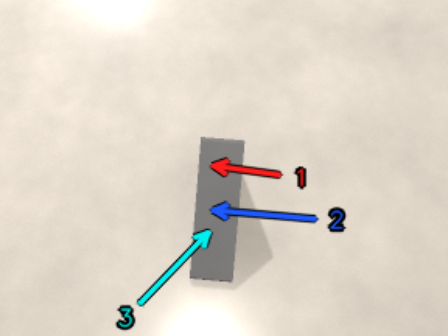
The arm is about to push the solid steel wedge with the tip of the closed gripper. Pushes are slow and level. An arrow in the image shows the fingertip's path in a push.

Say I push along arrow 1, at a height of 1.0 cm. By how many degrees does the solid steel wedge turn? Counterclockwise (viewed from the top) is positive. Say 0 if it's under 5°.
48
